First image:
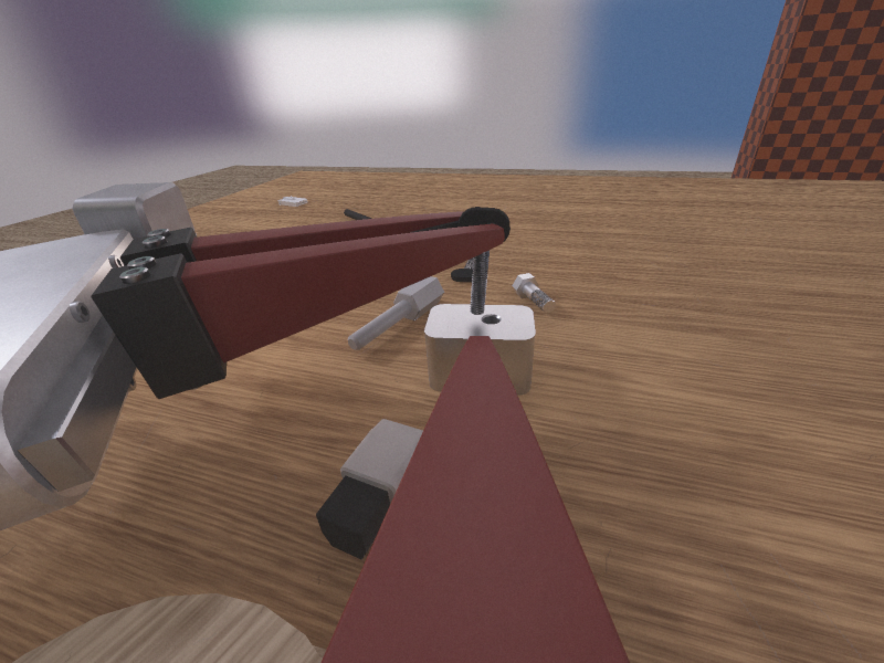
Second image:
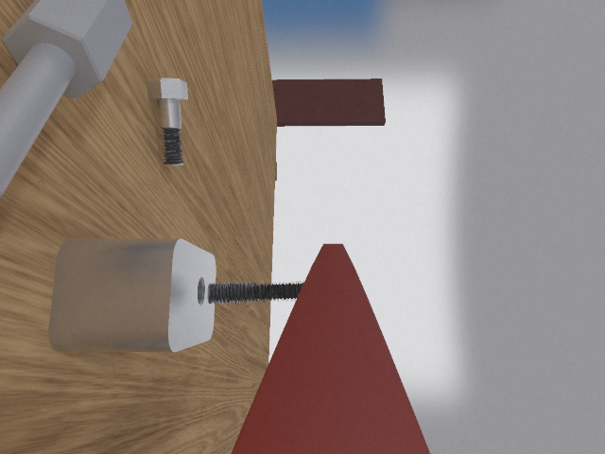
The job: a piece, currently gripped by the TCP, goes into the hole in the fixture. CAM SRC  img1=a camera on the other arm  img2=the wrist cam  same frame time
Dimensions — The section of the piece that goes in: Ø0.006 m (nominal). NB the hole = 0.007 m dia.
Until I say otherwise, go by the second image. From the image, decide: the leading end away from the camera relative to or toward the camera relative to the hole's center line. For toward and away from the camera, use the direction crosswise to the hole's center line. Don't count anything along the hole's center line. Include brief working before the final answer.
The second image: leading end at (209, 293), hole at (201, 291)
The first image: leading end at (477, 311), hole at (491, 319)
Let g be the gap along the axis, d the offset away from the second image's camera, and s the offset downward in the second image
s ≈ 0.6 mm
In the second image it looks 2.1 mm out along the axis: 0.97 g + 0.26 d = 2.1
In the first image it looks -5.7 mm across the axis (right is positive): 1.0 d + 0.01 s = -5.7
Solving: g = 3.7 mm, d = -5.7 mm
Final answer: toward
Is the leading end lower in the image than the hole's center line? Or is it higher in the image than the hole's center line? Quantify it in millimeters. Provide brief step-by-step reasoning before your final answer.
Leading end at (209, 293), hole at (201, 291)
Gap along the axis ≈ 3.7 mm
Pushed straight in, it lands at (195, 293)
Its miss has a component of 2.1 px down in the image
Scale that way ≈ 3.57 px/mm
Offset = 2.1 / 3.57 = 0.6 mm
Final answer: 0.6 mm lower
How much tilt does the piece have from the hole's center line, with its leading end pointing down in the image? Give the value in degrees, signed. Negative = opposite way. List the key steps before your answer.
Leading end at (209, 293)
20 mm back along its center line: (281, 291)
If it were straight, that would be at (281, 293)
The difference has a component of 1.9 px up in the image
At about 3.65 px/mm, that's 1.9 / 3.65 = 0.5 mm
Its back end leans asin(0.5 / 20) = 1° that way, so its leading end points down in the image
Final answer: 1
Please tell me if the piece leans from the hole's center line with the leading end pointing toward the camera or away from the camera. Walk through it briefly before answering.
If it were straight, the piece would be seen about 76° from end-on
It's seen about 80° from end-on
Its back end leans 80 - 76 = 4° away from the camera, so its leading end points toward the camera
Final answer: toward
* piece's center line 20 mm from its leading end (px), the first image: (480, 265)
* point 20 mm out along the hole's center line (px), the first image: (491, 274)
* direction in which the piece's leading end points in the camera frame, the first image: [-0.04, 0.86, 0.51]
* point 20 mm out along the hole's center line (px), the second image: (269, 291)
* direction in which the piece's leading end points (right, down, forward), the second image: [-1.00, 0.02, -0.06]
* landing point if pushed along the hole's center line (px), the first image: (477, 319)
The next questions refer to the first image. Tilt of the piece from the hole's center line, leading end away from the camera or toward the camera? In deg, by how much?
1° toward
